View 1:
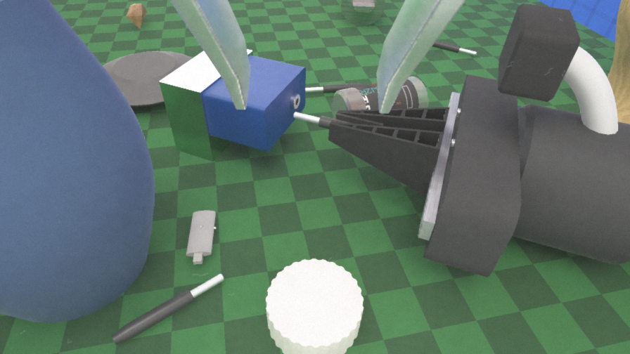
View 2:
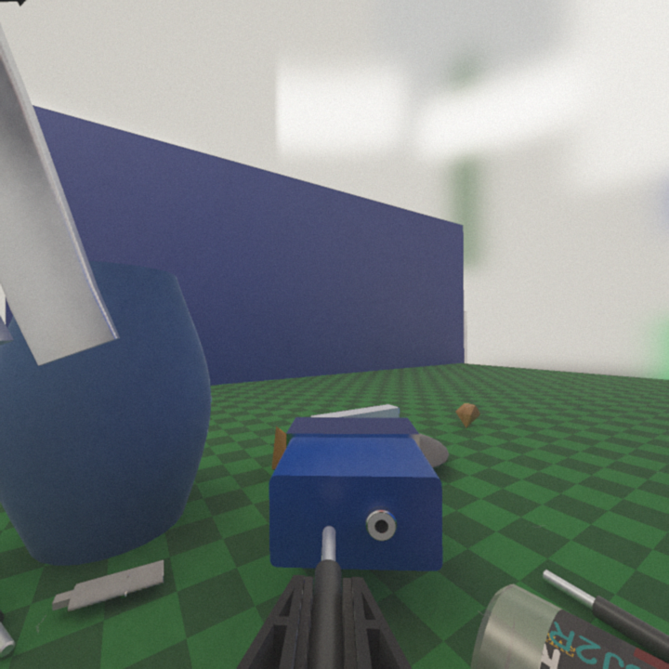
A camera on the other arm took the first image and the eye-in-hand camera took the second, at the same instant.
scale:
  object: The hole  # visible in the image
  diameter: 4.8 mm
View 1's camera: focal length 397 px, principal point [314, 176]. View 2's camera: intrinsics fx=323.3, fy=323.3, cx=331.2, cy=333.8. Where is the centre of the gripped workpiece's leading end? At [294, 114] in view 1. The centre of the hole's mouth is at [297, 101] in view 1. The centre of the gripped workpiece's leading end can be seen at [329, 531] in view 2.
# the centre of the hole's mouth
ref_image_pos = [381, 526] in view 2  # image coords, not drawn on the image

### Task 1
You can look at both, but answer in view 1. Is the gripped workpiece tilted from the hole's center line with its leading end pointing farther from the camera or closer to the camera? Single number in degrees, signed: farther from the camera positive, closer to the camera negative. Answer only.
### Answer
-2

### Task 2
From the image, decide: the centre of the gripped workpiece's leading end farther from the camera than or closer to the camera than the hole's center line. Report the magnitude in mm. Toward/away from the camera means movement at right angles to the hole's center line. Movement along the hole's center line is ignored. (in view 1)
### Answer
closer, 15.3 mm

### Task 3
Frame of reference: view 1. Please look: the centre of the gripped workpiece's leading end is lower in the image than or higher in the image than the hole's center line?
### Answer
lower

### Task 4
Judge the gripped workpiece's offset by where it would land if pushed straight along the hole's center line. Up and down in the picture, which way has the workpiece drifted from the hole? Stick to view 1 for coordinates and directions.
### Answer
Down
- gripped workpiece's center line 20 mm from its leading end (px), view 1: [323, 121]
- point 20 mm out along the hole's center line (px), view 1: [324, 108]
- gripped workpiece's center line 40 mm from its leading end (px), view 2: [325, 653]
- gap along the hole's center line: 6.0 mm
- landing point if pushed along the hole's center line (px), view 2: [330, 520]
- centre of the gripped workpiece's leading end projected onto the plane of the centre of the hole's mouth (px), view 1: [285, 112]
